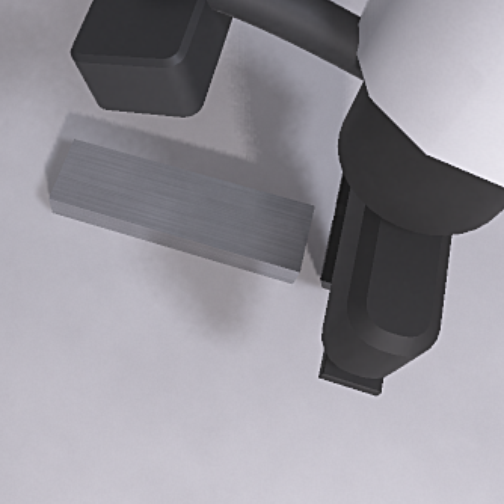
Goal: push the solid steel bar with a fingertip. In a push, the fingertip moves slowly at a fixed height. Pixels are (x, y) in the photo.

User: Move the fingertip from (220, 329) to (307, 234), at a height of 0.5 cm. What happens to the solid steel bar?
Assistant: It slides, and turns counterclockwise by about 25° (seen from above).
